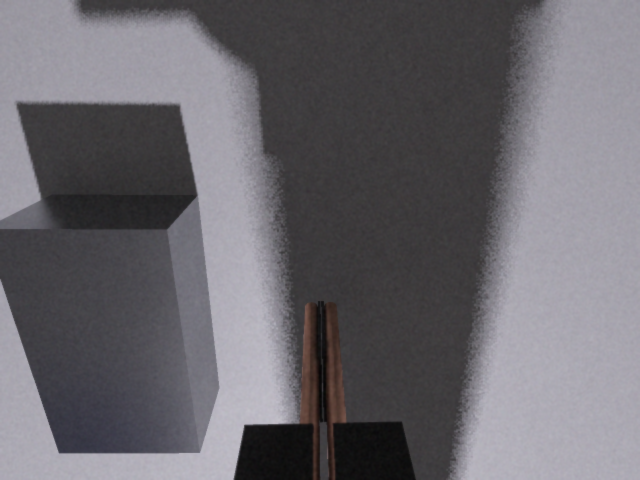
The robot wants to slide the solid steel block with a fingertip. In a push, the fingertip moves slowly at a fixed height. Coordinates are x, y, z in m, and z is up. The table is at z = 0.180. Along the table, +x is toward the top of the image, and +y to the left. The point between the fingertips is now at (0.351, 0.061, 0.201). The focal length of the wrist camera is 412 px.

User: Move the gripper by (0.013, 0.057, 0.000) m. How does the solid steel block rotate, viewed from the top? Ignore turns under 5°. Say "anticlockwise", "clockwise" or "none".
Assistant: anticlockwise

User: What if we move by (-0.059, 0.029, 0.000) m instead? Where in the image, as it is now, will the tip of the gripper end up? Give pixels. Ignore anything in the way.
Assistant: (243, 461)

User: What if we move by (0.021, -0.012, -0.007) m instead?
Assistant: (357, 262)
